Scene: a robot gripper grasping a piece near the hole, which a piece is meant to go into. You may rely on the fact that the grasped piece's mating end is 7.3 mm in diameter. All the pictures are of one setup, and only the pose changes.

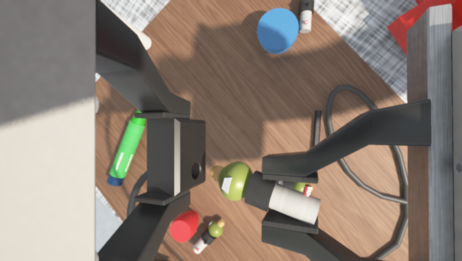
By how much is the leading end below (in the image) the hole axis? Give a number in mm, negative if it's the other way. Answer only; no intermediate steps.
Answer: -0.4
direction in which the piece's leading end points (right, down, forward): [-0.89, -0.27, 0.37]

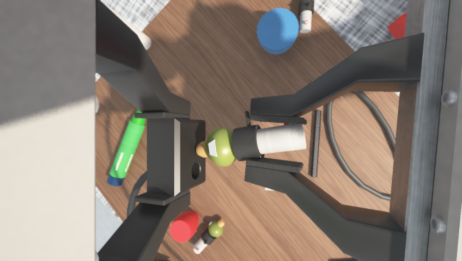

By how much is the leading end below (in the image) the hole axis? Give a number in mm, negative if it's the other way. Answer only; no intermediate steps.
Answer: -9.6
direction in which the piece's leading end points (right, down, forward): [-0.92, 0.16, 0.36]

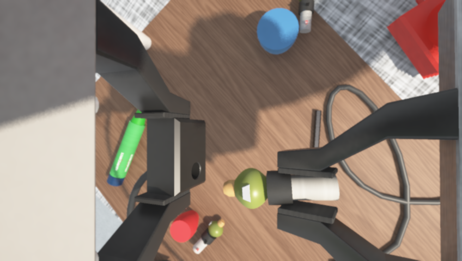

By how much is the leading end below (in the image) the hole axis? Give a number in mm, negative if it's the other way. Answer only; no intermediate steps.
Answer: 6.5

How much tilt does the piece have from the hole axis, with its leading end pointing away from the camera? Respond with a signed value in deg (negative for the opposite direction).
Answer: -7.8
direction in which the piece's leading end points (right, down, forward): [-0.97, 0.07, 0.22]

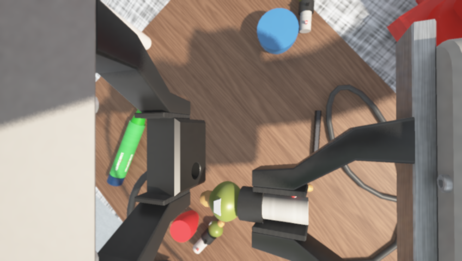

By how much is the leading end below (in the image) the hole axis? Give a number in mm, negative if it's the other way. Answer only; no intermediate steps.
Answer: 11.8

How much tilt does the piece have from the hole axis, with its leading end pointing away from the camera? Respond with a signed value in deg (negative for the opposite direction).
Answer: -1.9
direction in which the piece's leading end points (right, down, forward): [-0.94, 0.00, 0.34]
